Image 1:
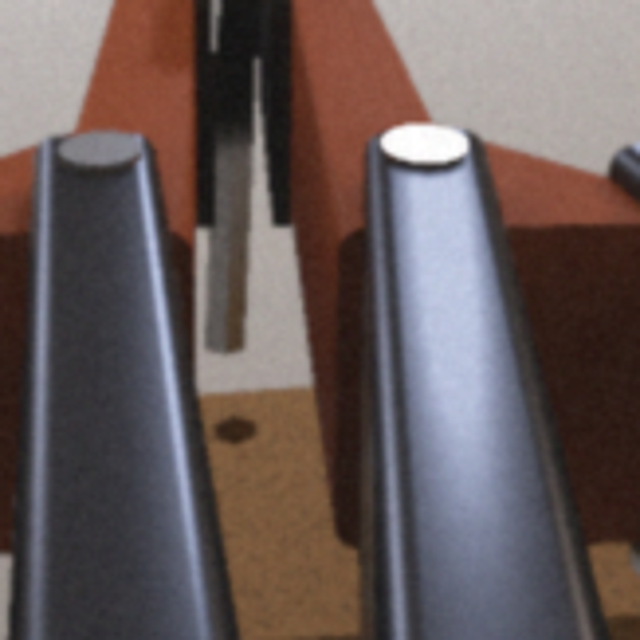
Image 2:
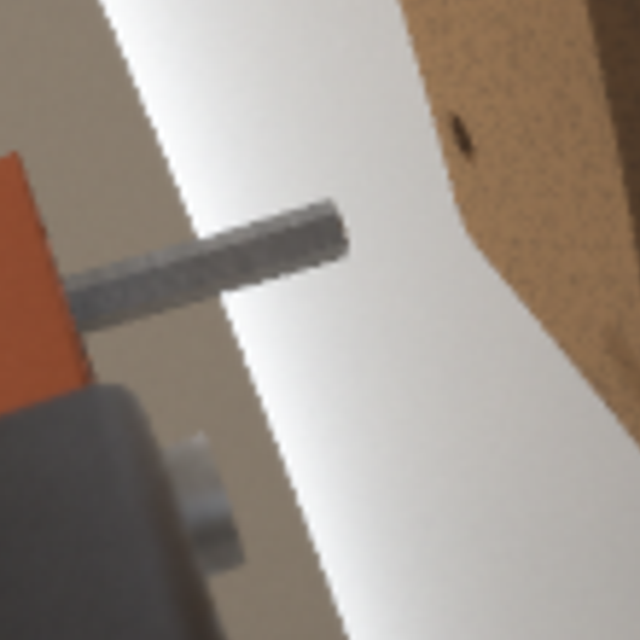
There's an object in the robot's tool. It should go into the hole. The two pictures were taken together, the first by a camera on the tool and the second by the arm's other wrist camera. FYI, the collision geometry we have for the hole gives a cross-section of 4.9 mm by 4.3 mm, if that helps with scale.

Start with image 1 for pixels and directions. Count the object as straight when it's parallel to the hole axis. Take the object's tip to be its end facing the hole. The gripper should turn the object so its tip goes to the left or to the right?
So the tip goes to the right.
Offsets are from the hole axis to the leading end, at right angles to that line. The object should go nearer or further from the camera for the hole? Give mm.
Further, 3.9 mm.
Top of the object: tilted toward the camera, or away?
Away
